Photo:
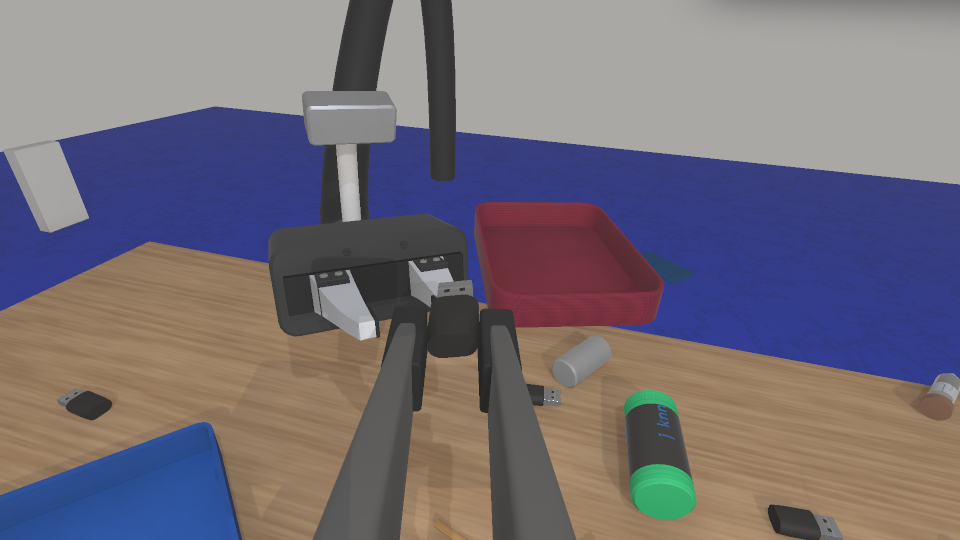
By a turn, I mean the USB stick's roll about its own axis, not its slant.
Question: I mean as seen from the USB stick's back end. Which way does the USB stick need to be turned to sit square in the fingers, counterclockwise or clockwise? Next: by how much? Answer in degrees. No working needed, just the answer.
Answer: clockwise, 9°
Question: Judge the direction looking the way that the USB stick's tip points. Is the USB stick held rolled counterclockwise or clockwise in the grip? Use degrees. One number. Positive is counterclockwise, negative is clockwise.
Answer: 9
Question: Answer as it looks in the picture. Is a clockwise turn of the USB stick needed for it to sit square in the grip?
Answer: yes
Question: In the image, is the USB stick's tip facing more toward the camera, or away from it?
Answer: away
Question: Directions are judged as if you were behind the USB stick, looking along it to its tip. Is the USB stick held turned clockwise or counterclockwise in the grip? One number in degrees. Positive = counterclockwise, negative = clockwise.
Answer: 9
